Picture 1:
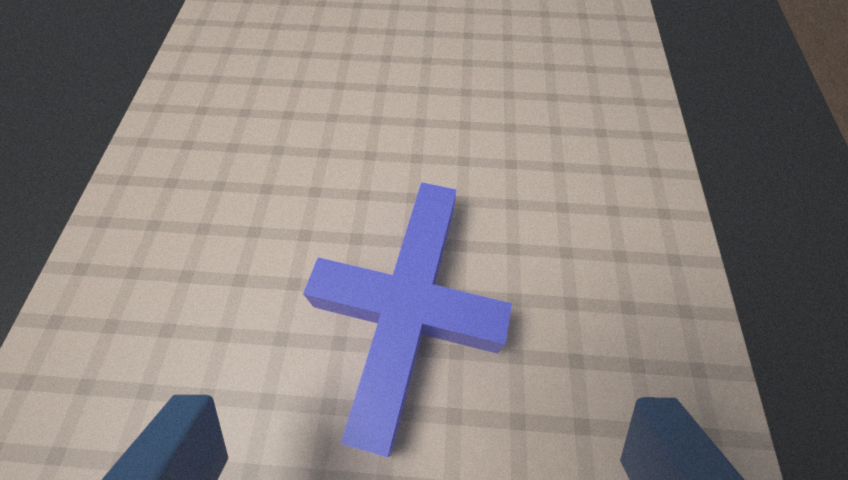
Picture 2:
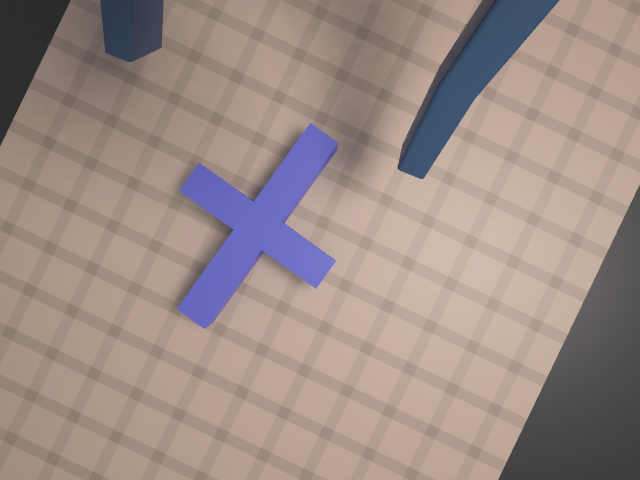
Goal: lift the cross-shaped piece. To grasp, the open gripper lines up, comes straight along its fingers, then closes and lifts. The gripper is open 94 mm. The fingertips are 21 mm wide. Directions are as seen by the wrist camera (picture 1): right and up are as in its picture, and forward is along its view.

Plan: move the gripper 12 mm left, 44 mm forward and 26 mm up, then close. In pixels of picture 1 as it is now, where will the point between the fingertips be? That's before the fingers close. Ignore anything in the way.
(389, 294)

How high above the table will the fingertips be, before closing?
16 mm

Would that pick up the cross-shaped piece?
Yes

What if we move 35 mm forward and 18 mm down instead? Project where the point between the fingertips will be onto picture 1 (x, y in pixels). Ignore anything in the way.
(424, 437)

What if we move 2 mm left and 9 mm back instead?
(415, 449)

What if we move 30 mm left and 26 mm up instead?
(292, 319)
